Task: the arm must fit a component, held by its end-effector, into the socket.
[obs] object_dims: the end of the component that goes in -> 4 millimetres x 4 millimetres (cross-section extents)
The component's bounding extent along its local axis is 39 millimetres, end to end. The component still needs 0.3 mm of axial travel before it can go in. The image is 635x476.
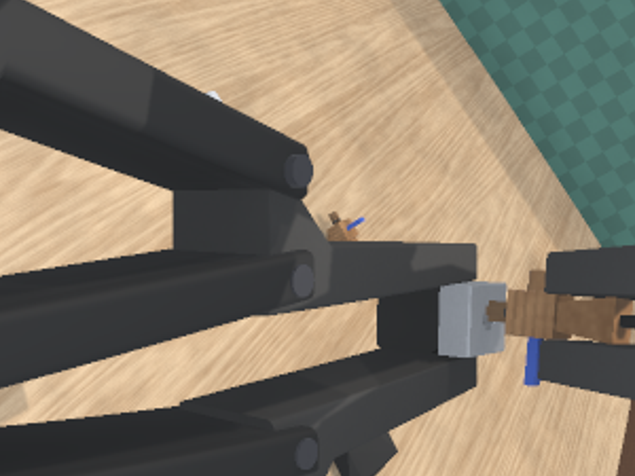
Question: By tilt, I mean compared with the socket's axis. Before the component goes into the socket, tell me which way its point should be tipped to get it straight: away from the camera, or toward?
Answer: Away
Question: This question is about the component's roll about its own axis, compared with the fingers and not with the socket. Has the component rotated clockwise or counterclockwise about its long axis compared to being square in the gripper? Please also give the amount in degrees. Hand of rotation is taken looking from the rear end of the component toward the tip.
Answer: Hard to tell from this view: somewhere between 13° clockwise and 34° counterclockwise. I'd look again from closer, or from another side.
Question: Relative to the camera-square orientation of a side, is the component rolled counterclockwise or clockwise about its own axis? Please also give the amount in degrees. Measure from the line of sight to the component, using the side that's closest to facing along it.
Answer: Hard to tell from this view: probably between 14° clockwise and 33° counterclockwise. I'd look again from closer, or from another side.
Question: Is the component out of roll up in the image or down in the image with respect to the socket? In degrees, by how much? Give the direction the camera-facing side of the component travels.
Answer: Unclear from this view: probably between 18° up and 29° down. I'd look again from closer, or from another side.
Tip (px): (490, 310)
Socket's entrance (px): (488, 319)
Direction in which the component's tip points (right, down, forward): [-0.88, -0.02, 0.47]
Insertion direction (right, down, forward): [-0.84, 0.01, 0.55]
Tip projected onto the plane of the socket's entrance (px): (488, 310)
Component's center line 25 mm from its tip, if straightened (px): (607, 318)
